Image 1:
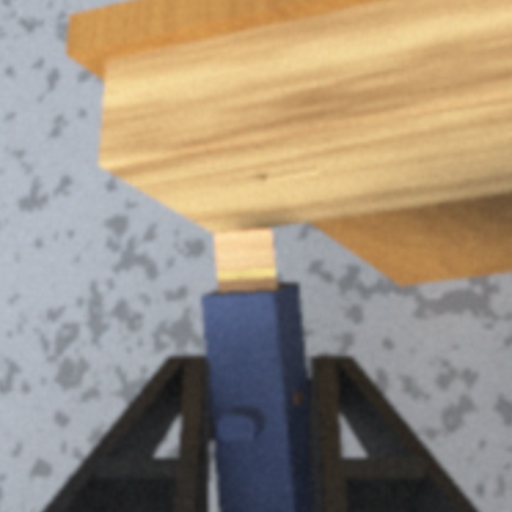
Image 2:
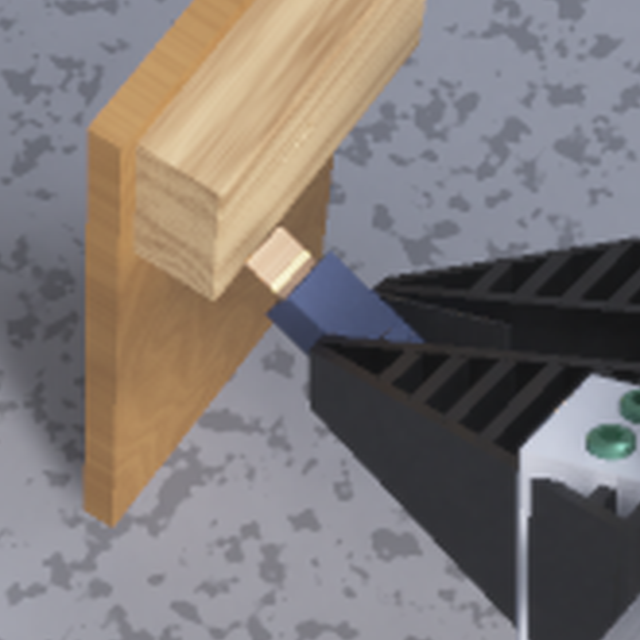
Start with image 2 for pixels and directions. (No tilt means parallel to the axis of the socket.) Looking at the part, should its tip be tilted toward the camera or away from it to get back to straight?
away
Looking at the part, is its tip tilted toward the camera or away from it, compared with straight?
toward
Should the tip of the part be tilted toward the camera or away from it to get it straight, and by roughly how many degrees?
Away from the camera, 18°
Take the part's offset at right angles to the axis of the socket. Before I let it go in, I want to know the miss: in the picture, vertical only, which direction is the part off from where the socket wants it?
Down
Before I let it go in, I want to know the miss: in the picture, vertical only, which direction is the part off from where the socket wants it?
Down
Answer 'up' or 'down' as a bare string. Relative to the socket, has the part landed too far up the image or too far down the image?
down
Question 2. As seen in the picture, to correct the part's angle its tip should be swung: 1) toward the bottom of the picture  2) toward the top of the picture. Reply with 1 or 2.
1
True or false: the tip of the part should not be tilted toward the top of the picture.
True
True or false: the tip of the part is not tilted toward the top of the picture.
False
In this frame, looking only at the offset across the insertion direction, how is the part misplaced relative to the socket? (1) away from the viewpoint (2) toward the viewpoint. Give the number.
1
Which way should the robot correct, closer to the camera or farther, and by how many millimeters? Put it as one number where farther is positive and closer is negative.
-4 mm
